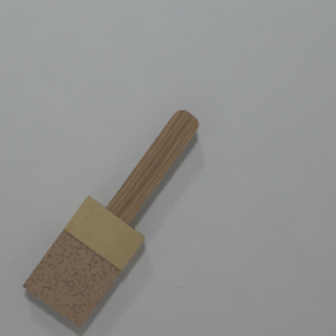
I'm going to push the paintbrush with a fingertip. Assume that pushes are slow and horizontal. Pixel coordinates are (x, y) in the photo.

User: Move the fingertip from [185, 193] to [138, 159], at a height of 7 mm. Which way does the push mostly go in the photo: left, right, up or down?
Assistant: left

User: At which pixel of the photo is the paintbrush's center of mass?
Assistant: [109, 225]

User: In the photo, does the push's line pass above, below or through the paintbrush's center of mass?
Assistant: Above it

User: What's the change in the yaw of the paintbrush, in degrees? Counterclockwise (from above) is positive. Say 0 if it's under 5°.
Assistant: 23
